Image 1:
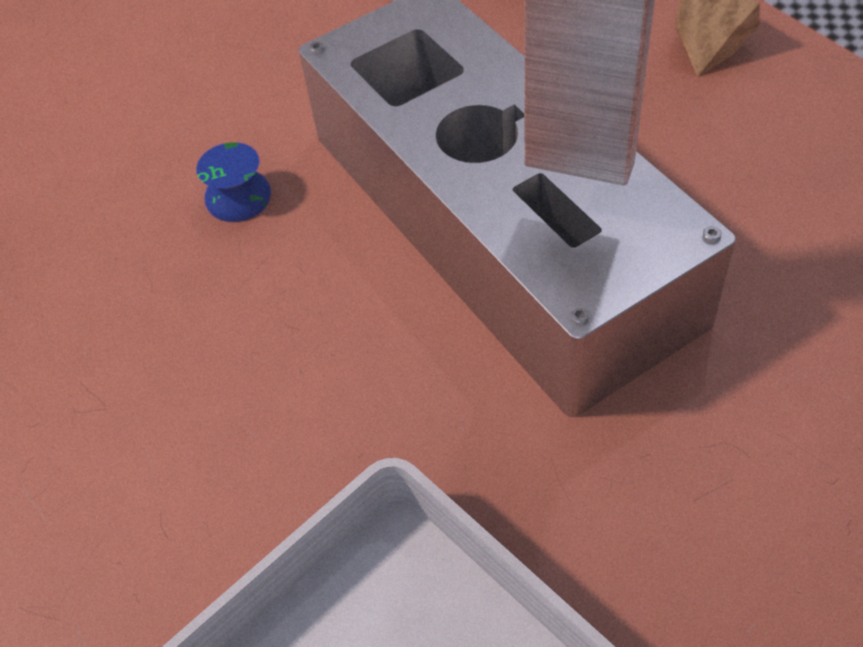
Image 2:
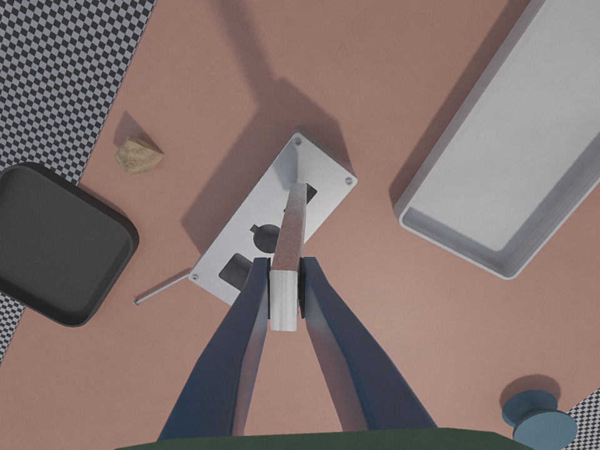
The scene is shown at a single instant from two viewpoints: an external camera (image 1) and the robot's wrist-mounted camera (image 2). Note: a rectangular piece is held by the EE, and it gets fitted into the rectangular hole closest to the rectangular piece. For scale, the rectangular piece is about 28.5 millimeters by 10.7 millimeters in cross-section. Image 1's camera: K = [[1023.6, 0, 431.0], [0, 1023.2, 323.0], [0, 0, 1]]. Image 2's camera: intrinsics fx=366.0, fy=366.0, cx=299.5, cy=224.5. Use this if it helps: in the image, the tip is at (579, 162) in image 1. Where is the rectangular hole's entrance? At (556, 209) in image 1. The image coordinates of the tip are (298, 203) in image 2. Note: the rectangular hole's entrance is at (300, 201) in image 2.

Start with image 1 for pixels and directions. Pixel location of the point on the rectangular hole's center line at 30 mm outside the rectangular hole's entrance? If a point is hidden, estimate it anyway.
(559, 132)
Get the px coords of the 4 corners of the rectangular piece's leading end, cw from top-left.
(534, 139), (635, 159), (626, 186), (522, 165)
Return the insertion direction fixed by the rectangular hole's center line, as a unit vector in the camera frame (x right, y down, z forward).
[0.07, 0.58, 0.81]
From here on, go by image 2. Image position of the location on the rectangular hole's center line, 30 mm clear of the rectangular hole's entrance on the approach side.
(298, 216)
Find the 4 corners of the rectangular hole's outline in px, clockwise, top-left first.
(306, 182), (318, 191), (294, 220), (282, 211)
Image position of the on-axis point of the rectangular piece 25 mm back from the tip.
(296, 216)
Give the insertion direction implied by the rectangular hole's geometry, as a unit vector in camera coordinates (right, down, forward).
[0.03, -0.39, 0.92]
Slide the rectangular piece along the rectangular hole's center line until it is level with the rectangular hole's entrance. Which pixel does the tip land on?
(299, 194)
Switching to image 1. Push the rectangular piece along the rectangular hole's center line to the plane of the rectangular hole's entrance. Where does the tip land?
(576, 211)
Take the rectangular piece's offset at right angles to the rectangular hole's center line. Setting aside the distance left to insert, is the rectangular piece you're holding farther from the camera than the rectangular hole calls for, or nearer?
Nearer
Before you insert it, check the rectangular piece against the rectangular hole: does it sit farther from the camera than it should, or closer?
Closer
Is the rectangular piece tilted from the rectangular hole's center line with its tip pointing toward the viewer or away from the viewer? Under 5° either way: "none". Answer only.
none
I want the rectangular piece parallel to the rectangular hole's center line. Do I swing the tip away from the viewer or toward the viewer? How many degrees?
away, 1°
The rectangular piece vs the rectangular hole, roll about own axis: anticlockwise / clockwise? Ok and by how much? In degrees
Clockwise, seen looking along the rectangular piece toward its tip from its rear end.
anticlockwise, 36°
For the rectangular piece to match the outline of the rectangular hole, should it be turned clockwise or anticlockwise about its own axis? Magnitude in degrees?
clockwise, 36°
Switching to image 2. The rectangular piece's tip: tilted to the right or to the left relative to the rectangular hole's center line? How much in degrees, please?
right, 1°
